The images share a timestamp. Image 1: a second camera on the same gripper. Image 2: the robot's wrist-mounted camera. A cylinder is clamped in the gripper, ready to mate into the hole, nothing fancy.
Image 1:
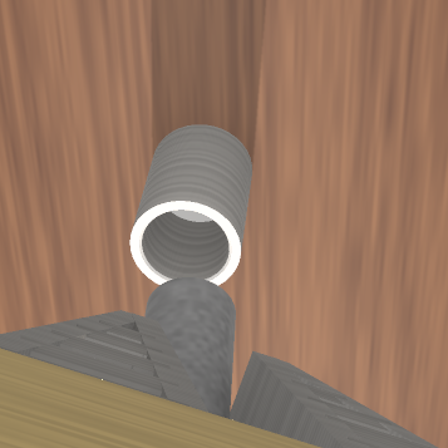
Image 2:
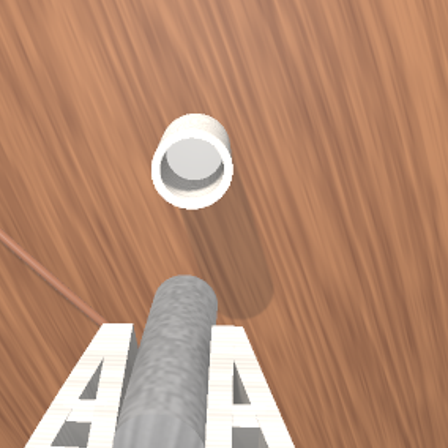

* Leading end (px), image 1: (190, 312)
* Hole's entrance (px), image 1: (185, 247)
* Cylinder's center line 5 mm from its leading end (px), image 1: (187, 344)
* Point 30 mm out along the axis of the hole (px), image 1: (151, 405)
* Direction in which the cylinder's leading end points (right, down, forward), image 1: [0.13, -0.60, 0.79]
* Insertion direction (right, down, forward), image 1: [0.18, -0.58, 0.80]
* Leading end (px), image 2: (185, 304)
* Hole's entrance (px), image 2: (191, 170)
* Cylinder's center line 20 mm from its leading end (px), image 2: (170, 382)
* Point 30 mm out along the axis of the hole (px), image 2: (183, 225)
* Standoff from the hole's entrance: 28.2 mm
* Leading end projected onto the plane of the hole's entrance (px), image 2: (191, 236)
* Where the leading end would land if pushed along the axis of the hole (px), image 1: (217, 171)
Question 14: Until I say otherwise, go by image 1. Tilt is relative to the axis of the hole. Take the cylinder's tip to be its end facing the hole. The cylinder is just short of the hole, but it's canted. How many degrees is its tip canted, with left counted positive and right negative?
+2.9°
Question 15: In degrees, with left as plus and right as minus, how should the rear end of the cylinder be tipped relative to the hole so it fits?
+2.9°
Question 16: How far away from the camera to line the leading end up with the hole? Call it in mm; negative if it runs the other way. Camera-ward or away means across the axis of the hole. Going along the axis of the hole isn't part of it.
12.4
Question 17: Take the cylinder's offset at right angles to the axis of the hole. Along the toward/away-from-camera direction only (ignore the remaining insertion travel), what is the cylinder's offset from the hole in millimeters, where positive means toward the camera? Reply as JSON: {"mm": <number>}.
{"mm": 12.4}
